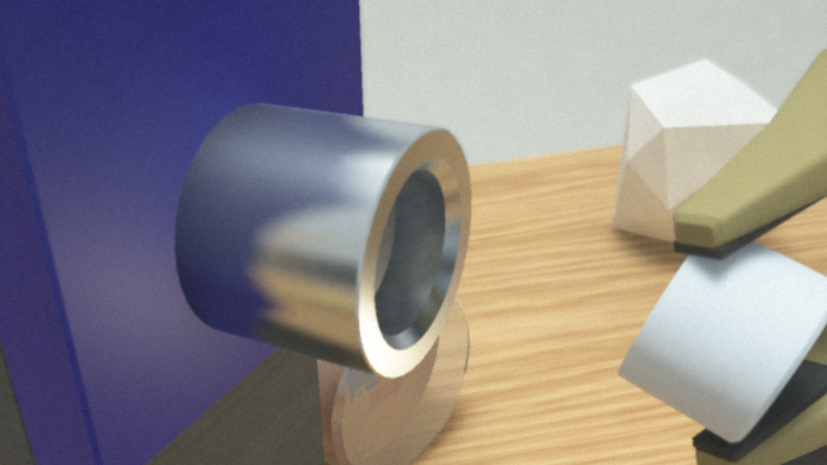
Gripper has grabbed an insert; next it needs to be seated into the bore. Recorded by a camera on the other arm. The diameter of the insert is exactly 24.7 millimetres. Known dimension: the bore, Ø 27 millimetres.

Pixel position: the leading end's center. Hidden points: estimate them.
(666, 300)
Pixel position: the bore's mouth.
(421, 256)
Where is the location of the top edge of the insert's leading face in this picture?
(717, 222)
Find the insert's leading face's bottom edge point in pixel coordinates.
(618, 375)
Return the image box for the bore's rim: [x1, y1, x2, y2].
[380, 171, 456, 338]
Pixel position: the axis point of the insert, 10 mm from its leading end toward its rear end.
(735, 338)
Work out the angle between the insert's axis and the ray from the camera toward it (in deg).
86
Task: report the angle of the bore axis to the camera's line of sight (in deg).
67
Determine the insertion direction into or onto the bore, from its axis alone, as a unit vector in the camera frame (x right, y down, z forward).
[-0.84, -0.23, 0.49]
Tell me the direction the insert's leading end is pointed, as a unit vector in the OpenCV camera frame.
[-0.77, -0.52, 0.37]
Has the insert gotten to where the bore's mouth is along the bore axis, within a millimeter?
no
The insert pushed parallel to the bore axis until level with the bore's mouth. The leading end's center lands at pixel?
(424, 250)
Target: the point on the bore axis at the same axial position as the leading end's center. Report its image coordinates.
(664, 307)
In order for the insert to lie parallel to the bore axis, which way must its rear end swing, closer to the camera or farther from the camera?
closer
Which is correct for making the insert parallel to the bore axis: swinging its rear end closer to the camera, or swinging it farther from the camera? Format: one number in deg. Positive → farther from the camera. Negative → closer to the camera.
-4
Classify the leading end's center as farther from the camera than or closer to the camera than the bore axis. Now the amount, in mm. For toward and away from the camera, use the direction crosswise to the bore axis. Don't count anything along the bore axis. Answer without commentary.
0.8 mm farther
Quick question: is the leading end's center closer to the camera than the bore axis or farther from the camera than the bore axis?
farther
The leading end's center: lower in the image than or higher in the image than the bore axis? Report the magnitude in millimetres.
1.0 mm higher
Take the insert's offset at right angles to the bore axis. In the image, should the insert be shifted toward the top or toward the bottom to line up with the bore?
Toward the bottom
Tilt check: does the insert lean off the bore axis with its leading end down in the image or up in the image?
up
